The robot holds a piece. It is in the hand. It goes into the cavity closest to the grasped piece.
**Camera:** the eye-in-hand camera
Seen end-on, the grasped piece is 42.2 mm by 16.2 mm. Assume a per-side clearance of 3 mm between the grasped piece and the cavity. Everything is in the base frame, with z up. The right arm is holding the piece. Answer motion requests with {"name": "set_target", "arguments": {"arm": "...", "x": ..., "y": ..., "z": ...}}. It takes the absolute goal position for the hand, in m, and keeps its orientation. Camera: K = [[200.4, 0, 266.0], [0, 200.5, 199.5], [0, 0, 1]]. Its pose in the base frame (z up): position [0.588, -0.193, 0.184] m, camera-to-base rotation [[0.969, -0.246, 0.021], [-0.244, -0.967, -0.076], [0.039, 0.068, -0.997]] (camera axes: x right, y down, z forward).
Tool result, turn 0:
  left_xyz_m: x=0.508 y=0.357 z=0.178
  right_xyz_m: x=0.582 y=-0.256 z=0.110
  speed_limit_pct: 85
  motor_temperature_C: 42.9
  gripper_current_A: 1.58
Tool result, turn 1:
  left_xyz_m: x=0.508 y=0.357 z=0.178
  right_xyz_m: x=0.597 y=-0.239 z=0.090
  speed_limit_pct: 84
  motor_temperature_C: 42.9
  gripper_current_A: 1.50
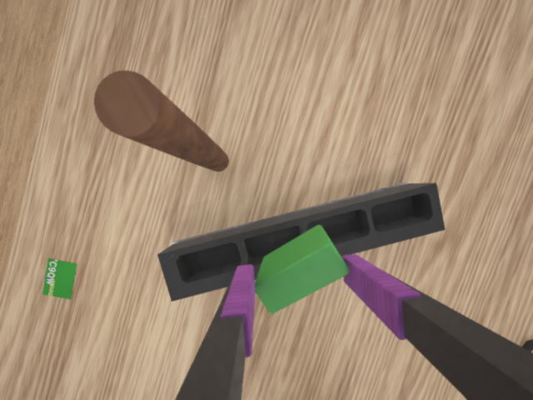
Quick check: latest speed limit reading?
84%
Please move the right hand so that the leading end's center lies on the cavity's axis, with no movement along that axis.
{"name": "set_target", "arguments": {"arm": "right", "x": 0.584, "y": -0.241, "z": 0.090}}
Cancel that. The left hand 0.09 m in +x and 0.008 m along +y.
{"name": "set_target", "arguments": {"arm": "left", "x": 0.598, "y": 0.365, "z": 0.178}}
